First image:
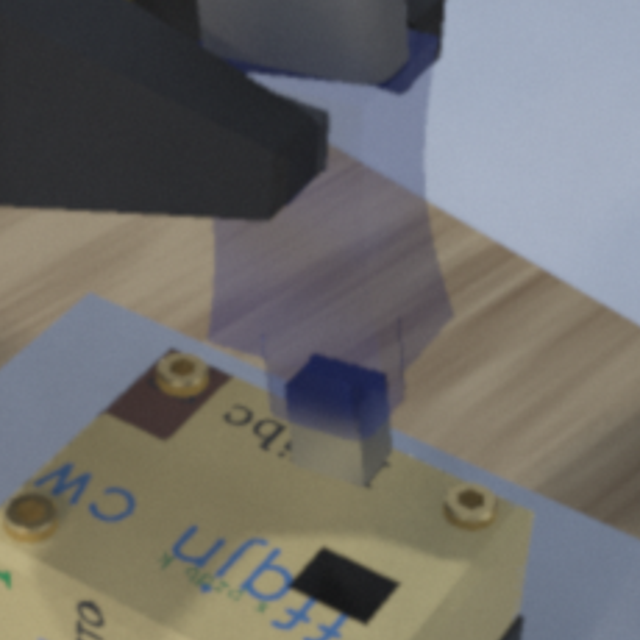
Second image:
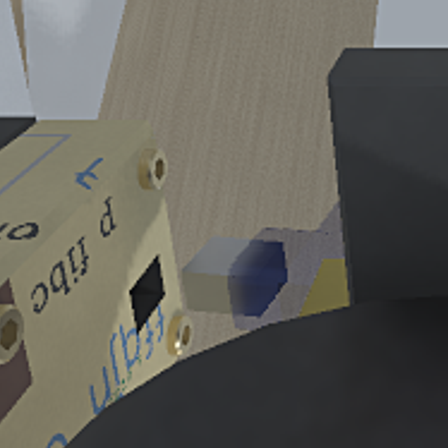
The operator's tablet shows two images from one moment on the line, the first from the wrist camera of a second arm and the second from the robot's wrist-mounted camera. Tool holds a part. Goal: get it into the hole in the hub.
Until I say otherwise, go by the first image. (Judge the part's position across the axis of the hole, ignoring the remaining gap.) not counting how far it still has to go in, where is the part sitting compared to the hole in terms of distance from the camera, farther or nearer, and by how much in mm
farther, 8.4 mm
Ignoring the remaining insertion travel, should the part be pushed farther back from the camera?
No.
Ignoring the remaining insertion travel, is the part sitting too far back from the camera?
Yes.
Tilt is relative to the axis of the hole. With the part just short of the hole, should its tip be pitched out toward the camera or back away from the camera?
Back away from the camera
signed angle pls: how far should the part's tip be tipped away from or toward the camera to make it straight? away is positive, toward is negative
+4°
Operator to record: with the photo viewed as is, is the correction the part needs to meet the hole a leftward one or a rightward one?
Rightward
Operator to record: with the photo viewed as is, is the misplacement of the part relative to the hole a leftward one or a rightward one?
Leftward
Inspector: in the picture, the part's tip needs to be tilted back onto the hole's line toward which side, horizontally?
Left
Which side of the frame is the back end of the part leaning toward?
Left
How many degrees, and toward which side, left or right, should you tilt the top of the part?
7 degrees, right
